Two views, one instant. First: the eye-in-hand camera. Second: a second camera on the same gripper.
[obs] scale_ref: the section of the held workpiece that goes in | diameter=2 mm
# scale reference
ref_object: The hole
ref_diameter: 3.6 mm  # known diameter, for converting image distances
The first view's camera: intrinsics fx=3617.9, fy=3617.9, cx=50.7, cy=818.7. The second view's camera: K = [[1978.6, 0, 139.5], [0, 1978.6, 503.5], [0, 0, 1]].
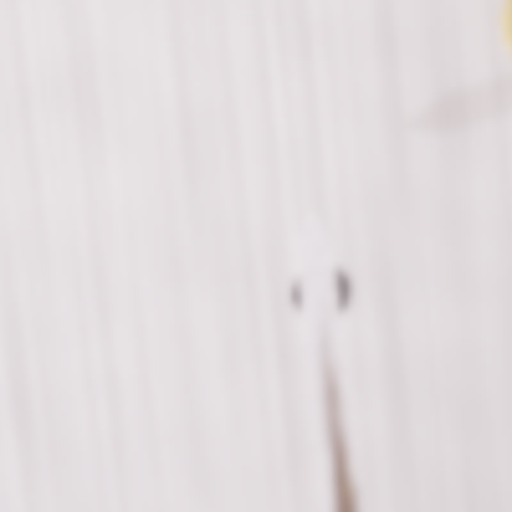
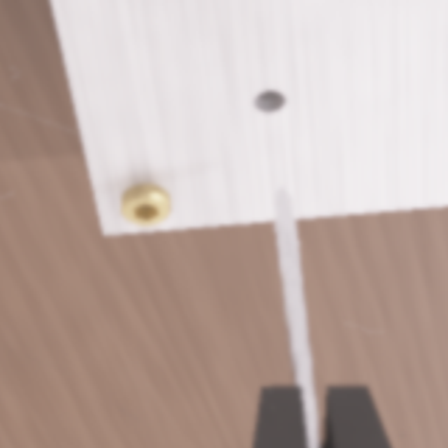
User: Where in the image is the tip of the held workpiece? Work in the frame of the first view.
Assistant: (310, 217)
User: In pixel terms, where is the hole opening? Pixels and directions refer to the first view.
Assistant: (322, 293)
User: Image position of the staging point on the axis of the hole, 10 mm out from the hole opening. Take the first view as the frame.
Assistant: (332, 316)
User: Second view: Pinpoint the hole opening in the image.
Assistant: (269, 101)
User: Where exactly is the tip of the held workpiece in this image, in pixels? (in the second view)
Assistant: (281, 186)
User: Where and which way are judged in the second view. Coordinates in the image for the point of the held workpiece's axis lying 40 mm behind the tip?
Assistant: (305, 402)
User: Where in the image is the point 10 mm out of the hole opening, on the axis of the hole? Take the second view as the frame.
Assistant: (274, 175)
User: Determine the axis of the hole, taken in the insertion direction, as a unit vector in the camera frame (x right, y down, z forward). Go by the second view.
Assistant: [-0.01, -0.86, 0.51]
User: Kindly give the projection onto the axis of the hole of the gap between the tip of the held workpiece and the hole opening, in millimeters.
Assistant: 7.1 mm
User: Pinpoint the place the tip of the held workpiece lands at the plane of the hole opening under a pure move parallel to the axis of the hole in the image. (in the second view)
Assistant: (278, 135)
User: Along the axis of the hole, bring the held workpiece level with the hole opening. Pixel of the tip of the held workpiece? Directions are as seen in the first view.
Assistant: (303, 204)
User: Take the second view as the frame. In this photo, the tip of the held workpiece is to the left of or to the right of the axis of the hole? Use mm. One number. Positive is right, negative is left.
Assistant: 0.7
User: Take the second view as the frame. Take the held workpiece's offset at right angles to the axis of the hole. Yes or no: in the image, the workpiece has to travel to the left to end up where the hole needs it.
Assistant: Yes
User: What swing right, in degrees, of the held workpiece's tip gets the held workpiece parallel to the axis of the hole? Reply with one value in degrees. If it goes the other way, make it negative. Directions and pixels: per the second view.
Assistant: 1
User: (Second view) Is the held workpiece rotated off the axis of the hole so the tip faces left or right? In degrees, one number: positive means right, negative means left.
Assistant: -1
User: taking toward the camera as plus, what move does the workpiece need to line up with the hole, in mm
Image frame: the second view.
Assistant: +5.3 mm
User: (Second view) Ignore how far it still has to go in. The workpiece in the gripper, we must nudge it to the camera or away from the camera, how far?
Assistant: To the camera, 5.3 mm.
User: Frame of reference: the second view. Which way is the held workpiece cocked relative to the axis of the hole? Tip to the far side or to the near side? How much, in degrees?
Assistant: Far side, 22 degrees
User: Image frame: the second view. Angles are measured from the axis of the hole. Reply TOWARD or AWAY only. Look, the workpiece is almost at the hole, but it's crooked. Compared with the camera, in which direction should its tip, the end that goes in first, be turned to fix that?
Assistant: TOWARD
